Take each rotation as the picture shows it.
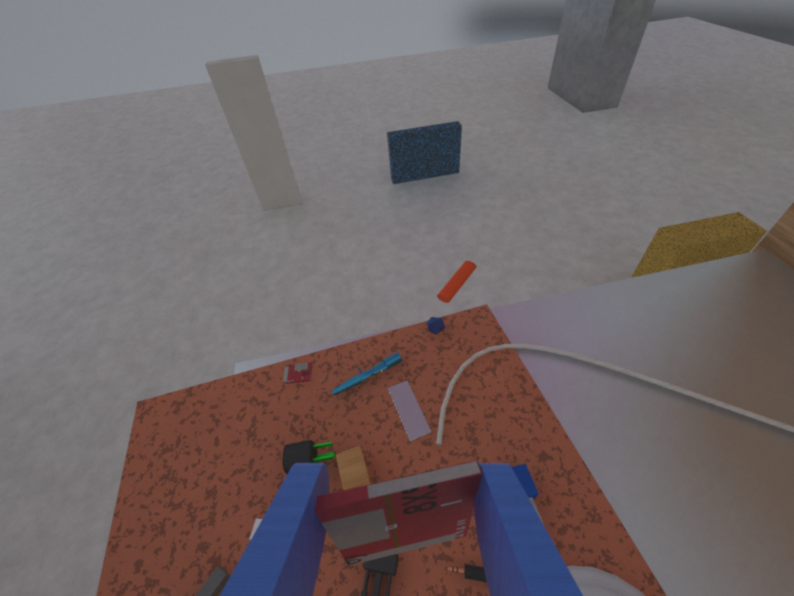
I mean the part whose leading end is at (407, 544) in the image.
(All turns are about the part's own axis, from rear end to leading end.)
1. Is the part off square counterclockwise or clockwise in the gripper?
Counterclockwise
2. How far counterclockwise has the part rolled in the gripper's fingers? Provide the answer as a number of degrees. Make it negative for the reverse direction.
11
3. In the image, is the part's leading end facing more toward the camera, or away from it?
Away
